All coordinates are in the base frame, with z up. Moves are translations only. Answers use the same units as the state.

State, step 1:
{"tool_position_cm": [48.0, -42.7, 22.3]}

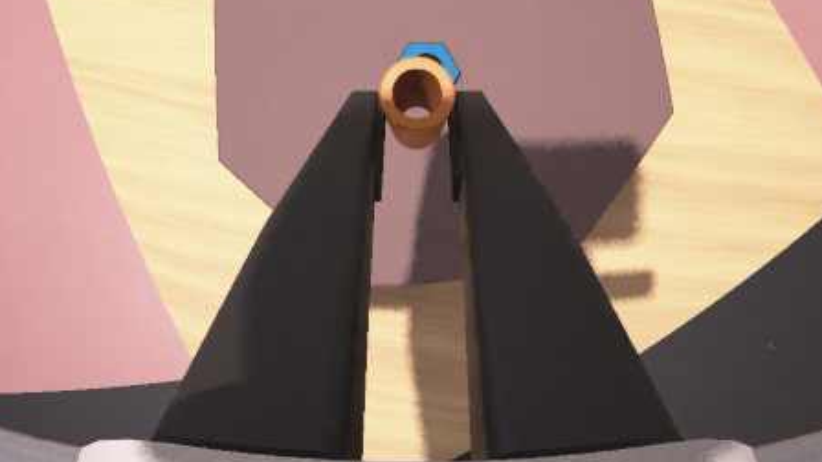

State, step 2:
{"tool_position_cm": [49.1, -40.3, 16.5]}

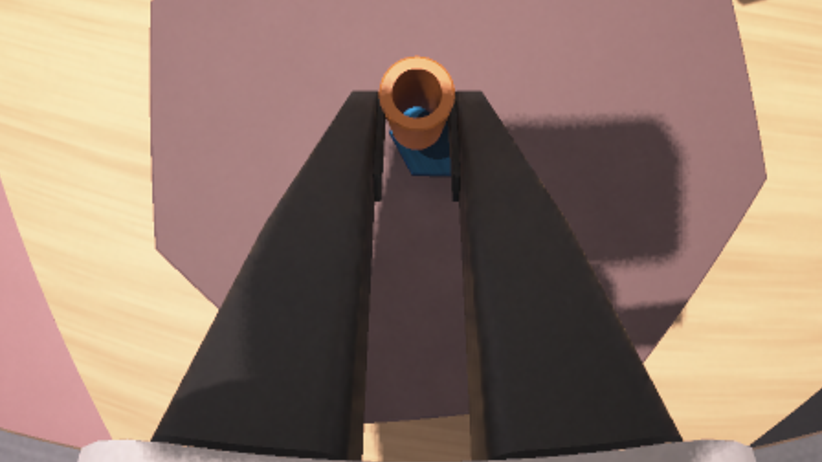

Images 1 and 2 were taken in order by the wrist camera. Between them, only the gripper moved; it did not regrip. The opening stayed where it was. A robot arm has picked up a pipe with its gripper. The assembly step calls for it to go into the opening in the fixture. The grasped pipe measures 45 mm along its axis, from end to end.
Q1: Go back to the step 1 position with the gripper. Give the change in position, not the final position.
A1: [-1.1, -2.4, 5.8]
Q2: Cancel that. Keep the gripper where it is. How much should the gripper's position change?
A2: [0.0, 0.0, 0.0]
